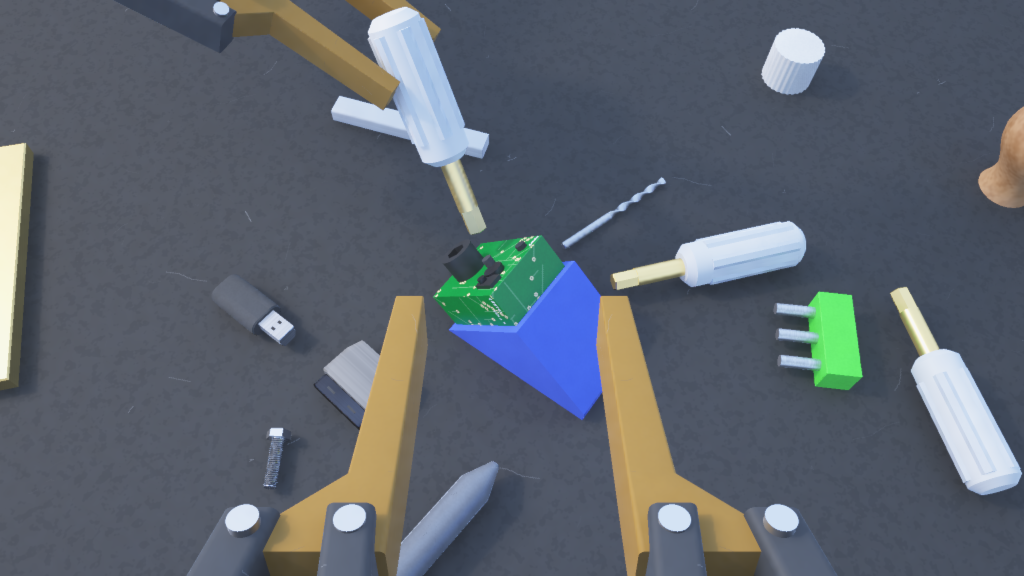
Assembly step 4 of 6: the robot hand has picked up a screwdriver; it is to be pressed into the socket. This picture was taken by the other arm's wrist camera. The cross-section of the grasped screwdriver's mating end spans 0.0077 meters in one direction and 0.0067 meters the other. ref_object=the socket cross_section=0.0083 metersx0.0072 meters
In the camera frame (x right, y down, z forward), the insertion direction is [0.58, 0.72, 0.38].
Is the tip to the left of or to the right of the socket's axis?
Right
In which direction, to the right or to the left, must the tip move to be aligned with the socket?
Left
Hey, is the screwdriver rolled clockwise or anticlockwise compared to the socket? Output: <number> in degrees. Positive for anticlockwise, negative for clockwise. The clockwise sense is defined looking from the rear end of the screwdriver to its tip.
4
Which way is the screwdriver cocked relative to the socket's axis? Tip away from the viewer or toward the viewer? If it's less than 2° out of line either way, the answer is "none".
Away
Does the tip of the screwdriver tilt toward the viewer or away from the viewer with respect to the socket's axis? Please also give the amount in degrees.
Away, 6°
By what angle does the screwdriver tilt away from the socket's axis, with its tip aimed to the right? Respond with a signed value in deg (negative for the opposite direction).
-15
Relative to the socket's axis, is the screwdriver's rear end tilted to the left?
No
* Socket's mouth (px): (455, 251)
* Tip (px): (477, 230)
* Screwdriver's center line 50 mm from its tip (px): (428, 110)
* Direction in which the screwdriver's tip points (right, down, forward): [0.33, 0.83, 0.45]
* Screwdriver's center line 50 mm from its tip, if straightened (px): (395, 127)
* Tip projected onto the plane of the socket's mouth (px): (480, 234)
